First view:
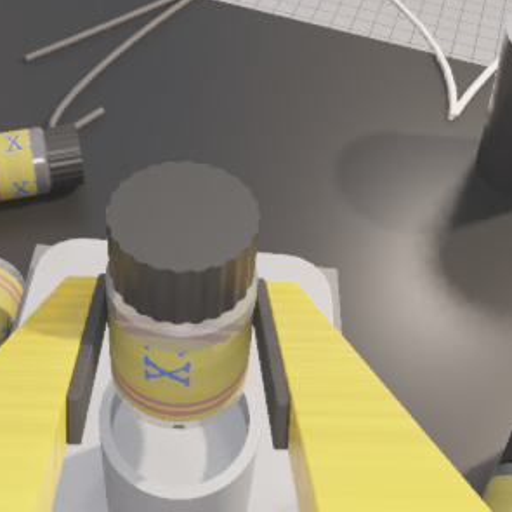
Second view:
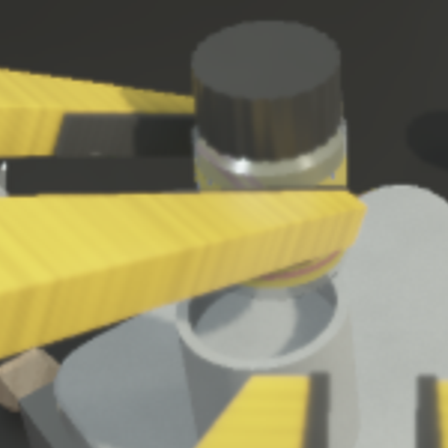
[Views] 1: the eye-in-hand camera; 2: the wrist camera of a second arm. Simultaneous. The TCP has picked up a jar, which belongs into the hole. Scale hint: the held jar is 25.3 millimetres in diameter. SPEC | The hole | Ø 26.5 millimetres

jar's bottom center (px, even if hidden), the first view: (179, 372)
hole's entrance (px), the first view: (179, 414)
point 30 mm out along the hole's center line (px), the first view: (182, 323)
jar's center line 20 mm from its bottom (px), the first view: (180, 303)
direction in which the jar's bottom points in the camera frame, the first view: [-0.02, 0.80, 0.60]
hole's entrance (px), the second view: (262, 304)
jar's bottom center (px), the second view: (276, 259)
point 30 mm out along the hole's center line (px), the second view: (244, 172)
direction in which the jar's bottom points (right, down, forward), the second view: [0.00, 0.85, 0.52]
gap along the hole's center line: 8 mm
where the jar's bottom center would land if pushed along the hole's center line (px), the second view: (280, 291)
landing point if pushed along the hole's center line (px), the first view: (178, 393)

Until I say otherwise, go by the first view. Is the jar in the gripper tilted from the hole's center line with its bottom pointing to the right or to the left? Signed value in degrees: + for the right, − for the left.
0

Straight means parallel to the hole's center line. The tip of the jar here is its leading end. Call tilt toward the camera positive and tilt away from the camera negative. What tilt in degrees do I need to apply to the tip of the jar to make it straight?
-4°

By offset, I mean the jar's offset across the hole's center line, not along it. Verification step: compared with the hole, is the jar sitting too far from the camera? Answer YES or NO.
YES

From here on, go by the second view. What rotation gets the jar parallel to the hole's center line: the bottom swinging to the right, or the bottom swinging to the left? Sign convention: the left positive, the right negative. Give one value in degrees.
-3

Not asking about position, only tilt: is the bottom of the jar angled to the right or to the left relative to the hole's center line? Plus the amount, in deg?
3° left
